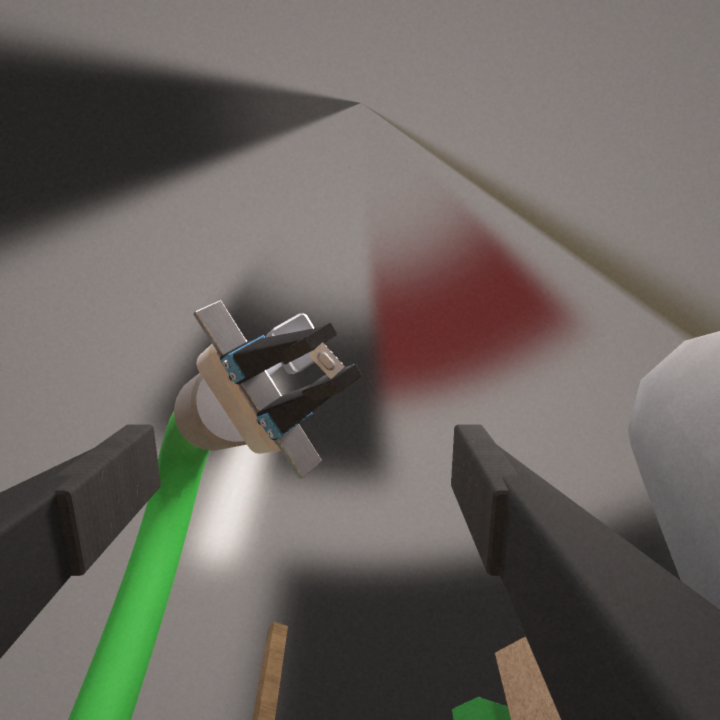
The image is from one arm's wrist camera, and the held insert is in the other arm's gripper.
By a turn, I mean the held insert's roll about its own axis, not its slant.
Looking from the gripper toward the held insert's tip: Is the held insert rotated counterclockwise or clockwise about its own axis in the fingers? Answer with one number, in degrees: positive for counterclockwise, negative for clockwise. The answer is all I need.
-11
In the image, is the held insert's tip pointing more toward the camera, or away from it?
Toward
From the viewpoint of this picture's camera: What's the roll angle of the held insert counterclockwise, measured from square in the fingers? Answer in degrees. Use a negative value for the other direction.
11
